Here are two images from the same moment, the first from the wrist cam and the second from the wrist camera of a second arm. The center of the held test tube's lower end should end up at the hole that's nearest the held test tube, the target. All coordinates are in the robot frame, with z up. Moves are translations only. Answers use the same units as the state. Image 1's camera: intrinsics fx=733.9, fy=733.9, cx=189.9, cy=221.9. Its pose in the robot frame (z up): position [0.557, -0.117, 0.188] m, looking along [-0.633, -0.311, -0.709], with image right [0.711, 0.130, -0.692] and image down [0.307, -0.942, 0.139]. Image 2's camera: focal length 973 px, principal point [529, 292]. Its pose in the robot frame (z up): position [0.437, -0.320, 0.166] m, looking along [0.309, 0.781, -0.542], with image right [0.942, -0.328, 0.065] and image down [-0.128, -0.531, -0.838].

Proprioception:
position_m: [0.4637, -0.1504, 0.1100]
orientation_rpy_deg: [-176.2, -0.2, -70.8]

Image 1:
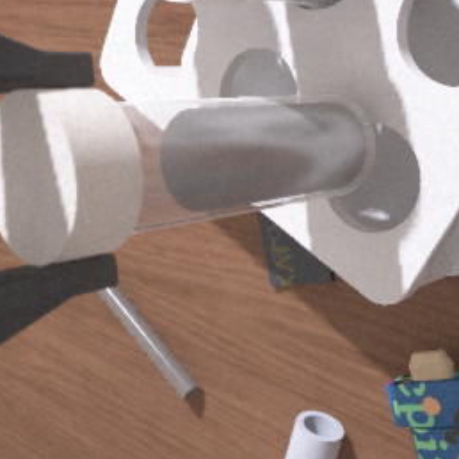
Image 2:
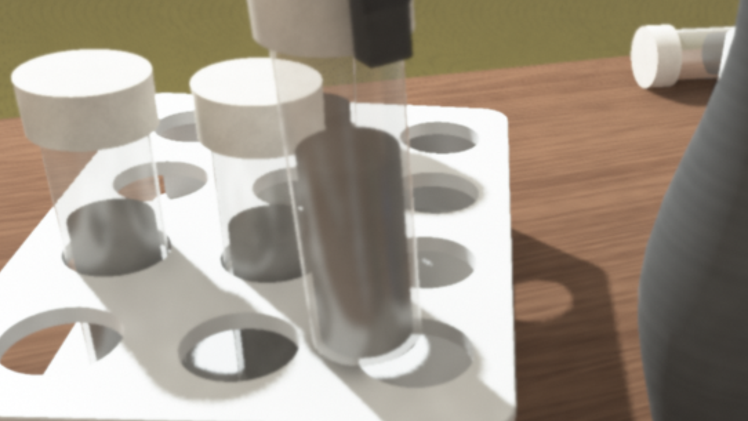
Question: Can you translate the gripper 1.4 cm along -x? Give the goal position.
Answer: [0.4497, -0.1504, 0.1100]
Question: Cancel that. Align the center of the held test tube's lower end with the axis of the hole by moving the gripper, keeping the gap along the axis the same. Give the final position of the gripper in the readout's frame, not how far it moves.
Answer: [0.4730, -0.1559, 0.1100]
